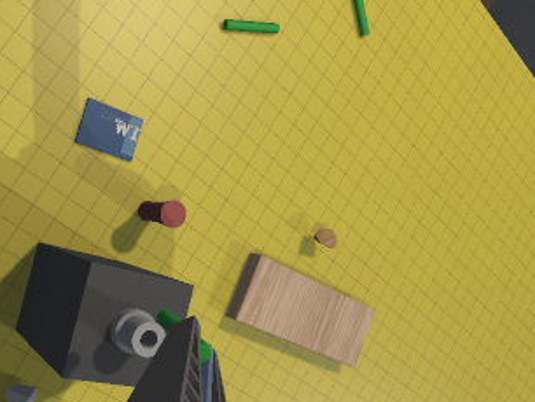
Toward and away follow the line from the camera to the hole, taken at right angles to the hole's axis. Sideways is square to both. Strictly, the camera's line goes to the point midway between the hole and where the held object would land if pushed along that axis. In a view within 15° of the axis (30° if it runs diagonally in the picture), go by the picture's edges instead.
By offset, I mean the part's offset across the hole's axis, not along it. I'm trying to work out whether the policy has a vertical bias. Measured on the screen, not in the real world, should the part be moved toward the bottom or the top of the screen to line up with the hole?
Bottom
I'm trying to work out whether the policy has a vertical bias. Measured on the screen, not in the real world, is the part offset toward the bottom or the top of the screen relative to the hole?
Top
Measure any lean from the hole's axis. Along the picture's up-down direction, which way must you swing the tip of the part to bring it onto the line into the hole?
Downward
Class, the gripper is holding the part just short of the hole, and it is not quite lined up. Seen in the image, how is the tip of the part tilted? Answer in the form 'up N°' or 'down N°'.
up 7°
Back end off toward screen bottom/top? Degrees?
Toward screen bottom, 7°
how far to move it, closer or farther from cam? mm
farther, 9 mm
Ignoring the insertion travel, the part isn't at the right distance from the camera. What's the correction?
Move it farther from the camera.
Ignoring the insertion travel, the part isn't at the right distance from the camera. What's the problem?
It's too close to the camera.
